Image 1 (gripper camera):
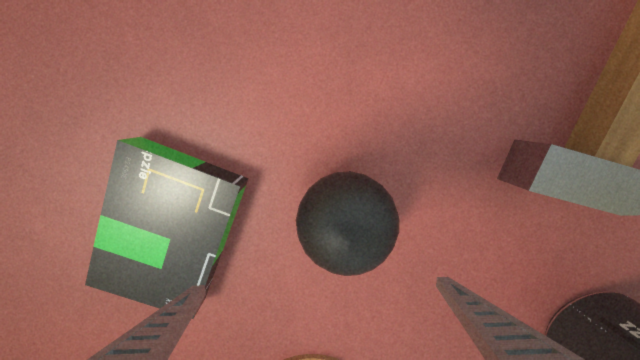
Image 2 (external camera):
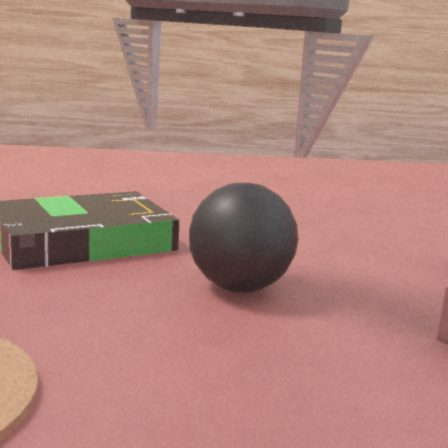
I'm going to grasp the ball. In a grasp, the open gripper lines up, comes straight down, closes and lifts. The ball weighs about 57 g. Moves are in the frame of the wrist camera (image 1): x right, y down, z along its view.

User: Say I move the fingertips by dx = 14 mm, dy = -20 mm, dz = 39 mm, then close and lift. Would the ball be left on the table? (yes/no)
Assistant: no
